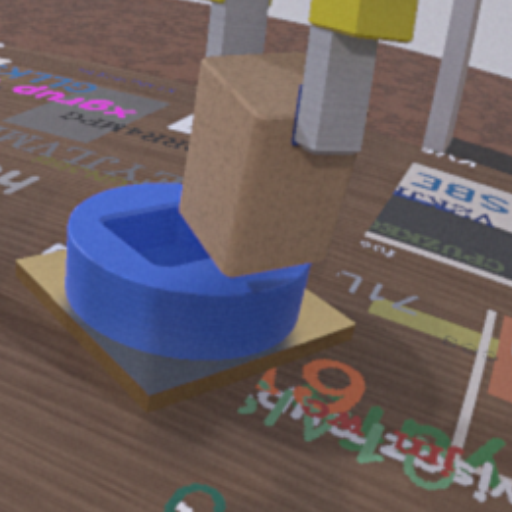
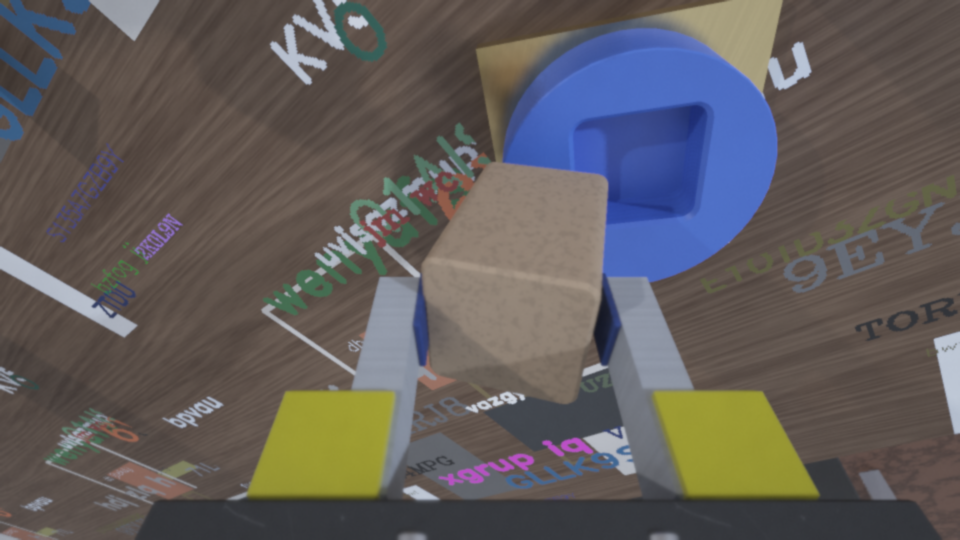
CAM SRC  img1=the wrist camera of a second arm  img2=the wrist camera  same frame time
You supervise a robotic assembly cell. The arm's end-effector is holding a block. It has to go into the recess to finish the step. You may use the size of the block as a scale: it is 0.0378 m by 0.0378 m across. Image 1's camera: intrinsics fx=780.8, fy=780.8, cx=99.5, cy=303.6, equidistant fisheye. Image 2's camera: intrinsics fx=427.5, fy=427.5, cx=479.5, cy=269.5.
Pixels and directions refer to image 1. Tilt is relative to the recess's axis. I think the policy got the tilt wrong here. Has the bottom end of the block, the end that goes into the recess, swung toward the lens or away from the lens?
away

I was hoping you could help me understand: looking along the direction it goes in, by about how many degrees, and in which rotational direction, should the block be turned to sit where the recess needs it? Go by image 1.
11° counterclockwise

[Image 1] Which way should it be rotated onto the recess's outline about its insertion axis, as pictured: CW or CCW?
CCW

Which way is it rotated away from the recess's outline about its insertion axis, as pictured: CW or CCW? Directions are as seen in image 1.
CW

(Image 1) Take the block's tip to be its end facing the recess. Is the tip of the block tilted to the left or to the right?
The tip is tilted to the left.

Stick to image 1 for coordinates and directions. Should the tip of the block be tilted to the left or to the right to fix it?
The tip should be tilted to the right.

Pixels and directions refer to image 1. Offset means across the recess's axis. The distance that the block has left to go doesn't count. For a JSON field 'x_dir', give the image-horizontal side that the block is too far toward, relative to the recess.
right

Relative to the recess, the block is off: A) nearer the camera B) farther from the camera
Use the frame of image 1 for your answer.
A

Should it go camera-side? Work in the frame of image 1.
No.
